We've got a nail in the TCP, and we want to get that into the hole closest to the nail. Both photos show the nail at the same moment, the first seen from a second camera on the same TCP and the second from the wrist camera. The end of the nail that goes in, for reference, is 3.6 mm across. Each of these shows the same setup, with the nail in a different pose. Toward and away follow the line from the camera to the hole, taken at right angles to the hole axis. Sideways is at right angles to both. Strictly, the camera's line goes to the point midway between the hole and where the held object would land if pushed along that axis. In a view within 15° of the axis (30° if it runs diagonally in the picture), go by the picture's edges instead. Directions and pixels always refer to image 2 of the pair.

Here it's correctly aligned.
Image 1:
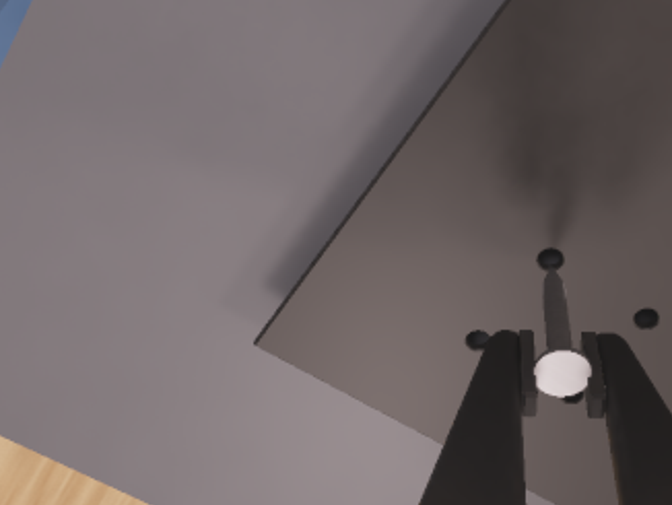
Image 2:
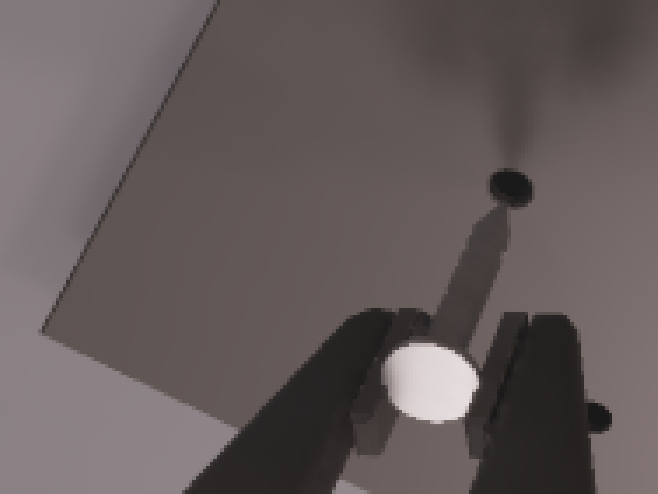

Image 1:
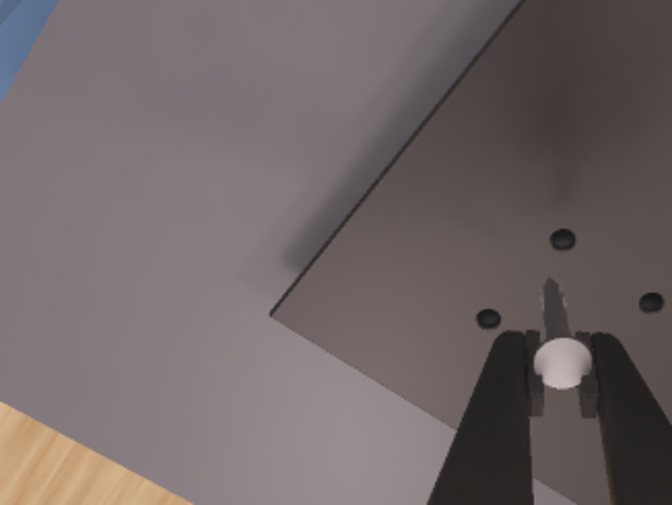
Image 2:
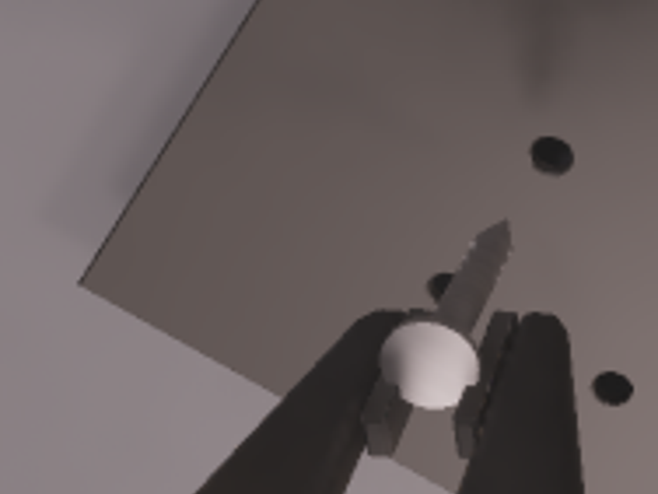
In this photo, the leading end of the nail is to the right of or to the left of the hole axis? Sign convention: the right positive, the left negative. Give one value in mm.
-1
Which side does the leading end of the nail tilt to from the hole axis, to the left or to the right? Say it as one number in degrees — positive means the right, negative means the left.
2
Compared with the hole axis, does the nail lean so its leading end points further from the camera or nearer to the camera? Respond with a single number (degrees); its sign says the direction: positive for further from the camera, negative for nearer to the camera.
5
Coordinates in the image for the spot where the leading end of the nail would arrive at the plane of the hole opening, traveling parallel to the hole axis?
(526, 175)

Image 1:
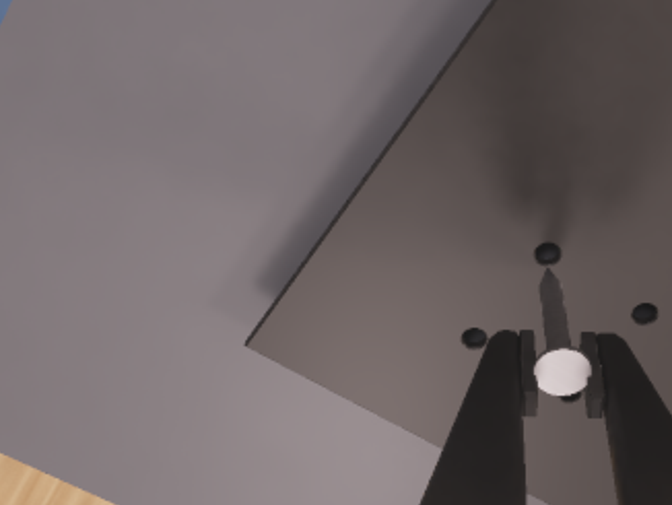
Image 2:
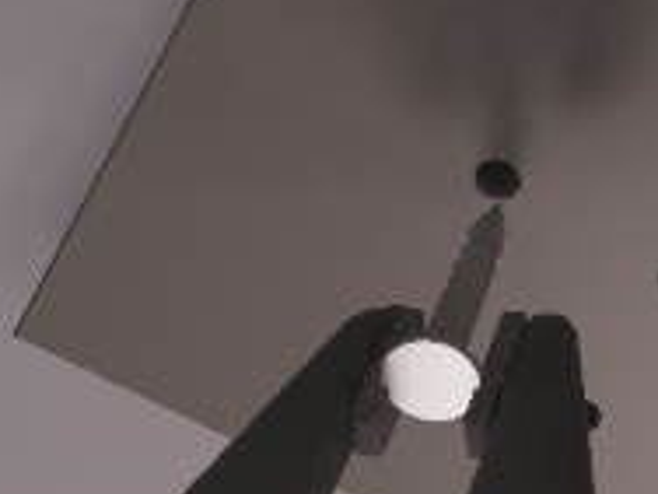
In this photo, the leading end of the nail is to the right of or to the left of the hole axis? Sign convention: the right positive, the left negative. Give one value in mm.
1
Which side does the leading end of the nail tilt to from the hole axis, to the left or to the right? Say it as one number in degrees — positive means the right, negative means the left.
0
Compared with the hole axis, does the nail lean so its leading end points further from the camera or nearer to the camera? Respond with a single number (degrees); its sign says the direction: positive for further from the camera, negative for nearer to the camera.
0
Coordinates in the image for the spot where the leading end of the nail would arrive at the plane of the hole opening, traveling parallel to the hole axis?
(500, 201)

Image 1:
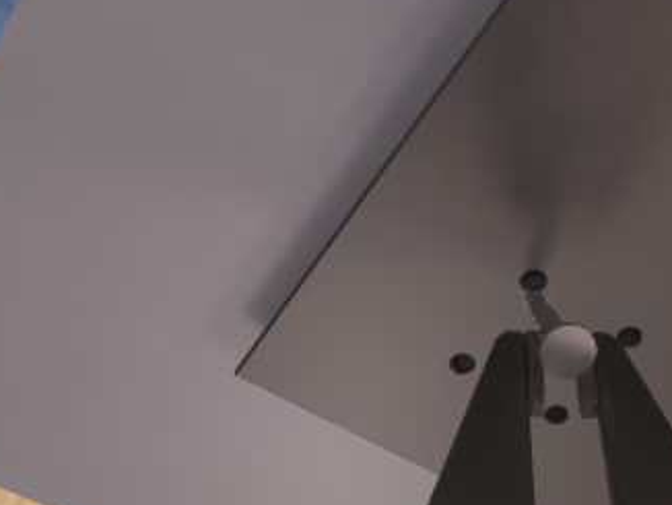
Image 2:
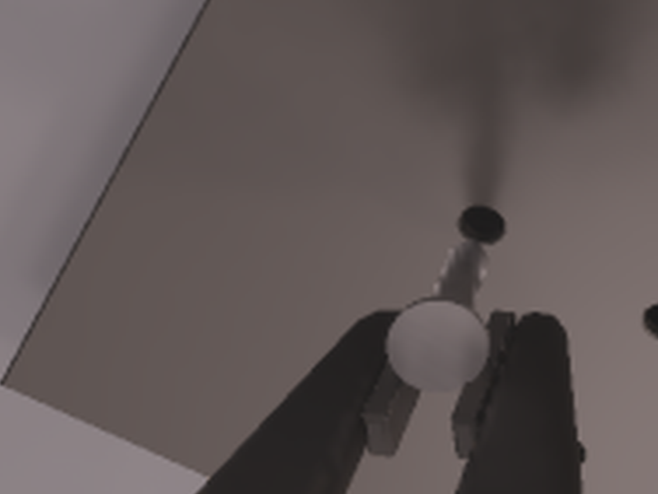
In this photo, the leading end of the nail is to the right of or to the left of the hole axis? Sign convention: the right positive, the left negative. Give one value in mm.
0
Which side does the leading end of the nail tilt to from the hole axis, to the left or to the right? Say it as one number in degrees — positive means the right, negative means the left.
0
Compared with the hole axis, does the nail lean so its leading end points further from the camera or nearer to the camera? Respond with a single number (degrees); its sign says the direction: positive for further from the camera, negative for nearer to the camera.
16
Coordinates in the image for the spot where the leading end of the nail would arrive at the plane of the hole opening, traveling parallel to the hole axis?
(475, 238)
